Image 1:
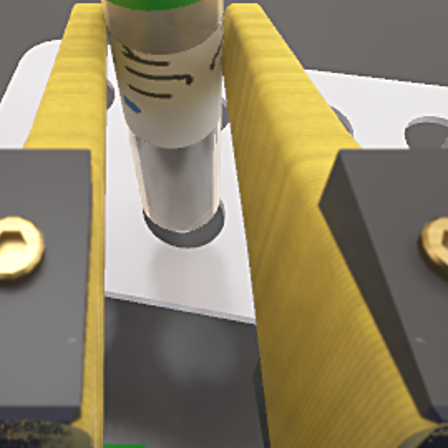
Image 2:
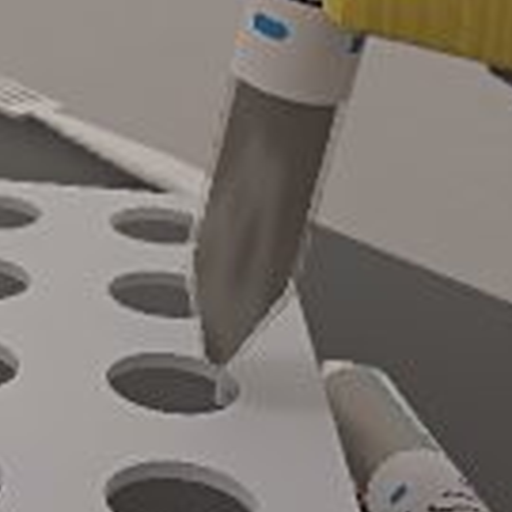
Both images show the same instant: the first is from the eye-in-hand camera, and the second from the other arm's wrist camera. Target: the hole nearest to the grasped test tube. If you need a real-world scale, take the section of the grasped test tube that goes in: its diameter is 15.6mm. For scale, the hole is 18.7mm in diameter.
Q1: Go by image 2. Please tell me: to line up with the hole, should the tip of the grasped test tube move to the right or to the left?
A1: left

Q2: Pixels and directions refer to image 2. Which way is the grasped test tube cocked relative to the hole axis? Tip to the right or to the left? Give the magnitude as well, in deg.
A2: 9 deg left

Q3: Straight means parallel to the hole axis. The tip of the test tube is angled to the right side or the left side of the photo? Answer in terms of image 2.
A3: It is angled to the left side.

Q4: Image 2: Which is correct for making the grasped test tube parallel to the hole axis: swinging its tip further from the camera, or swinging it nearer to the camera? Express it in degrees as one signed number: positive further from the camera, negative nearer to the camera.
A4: -5
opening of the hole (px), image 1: (183, 210)
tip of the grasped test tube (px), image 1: (182, 224)
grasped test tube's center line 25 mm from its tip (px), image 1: (177, 165)
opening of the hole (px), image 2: (172, 382)
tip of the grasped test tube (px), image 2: (215, 363)
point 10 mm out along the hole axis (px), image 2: (177, 316)
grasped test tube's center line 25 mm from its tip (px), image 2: (257, 205)
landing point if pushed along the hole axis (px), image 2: (213, 386)
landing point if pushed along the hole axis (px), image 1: (181, 233)

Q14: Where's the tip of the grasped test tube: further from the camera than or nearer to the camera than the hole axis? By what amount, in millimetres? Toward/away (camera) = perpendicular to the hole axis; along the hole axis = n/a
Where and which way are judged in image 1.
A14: 5.8 mm nearer

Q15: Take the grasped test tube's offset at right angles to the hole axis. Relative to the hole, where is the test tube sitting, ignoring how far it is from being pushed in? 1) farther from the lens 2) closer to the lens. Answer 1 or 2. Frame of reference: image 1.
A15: 2

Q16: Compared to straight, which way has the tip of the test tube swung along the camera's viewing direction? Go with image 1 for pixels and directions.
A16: Away from the camera

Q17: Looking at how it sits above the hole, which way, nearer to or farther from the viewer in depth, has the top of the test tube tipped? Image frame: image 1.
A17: Toward the viewer
